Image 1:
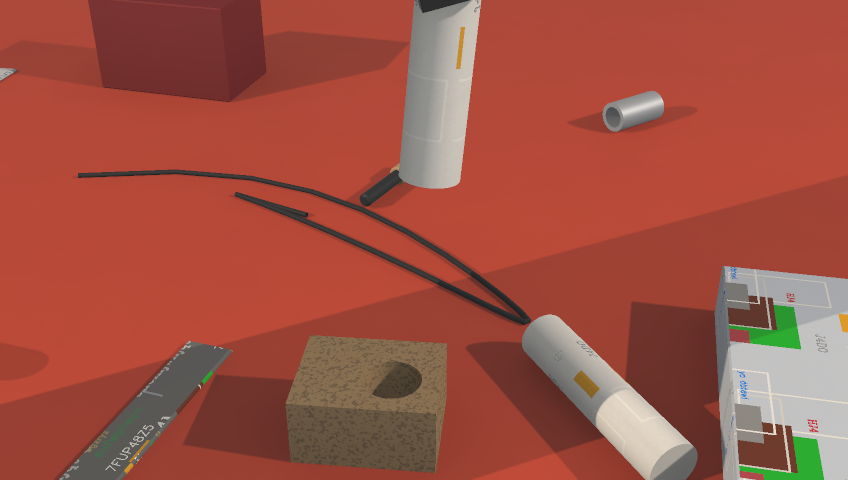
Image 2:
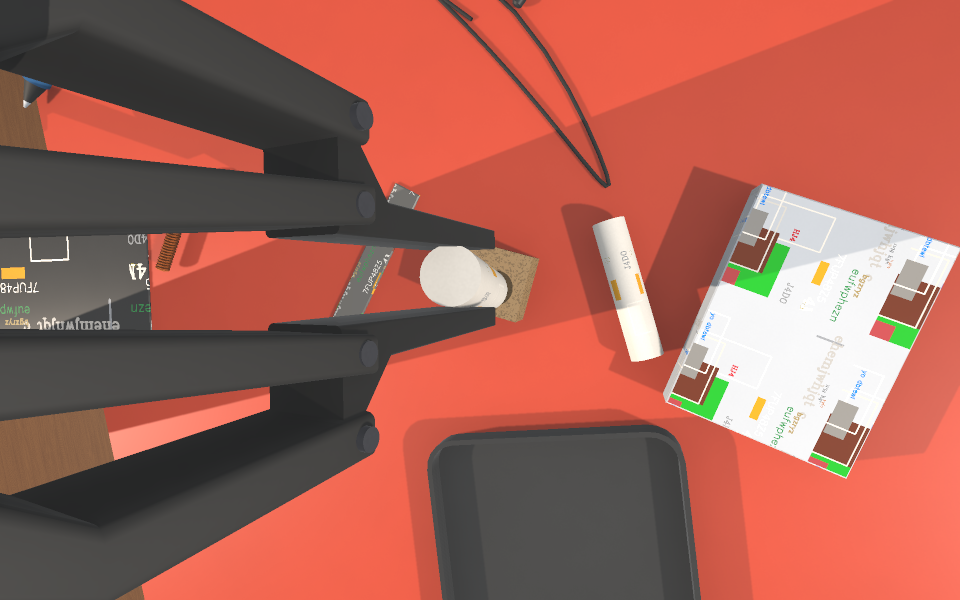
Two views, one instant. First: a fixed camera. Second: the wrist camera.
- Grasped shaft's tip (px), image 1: [429, 177]
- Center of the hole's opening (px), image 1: [391, 379]
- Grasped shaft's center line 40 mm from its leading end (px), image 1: [446, 13]
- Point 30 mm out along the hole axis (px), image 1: [389, 286]
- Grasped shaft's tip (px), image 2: [486, 289]
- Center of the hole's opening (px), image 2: [495, 287]
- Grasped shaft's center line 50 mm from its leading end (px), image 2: [461, 279]
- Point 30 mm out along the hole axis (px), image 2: [479, 289]
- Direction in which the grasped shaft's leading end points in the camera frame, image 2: [0.14, 0.03, 0.99]
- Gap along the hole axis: 60.2 mm
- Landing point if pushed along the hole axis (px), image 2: [517, 286]
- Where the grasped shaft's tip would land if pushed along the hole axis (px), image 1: [429, 374]
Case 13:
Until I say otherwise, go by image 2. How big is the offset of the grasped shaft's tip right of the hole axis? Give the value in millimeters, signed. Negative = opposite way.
10.5
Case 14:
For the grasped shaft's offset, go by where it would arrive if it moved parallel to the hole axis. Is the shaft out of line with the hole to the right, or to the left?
right
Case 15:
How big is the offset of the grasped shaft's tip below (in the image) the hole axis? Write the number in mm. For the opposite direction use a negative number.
-0.6
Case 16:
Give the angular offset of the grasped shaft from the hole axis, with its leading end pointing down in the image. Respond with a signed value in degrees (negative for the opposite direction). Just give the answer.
4
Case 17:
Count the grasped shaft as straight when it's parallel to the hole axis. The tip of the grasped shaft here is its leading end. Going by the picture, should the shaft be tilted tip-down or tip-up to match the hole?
tip-up
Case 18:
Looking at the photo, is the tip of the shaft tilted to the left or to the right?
To the left.
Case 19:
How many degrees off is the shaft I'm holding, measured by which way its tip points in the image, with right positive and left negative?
-6°
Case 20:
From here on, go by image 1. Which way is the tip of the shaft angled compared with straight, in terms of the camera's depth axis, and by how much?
Toward the camera, 5°
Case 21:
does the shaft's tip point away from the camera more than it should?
no
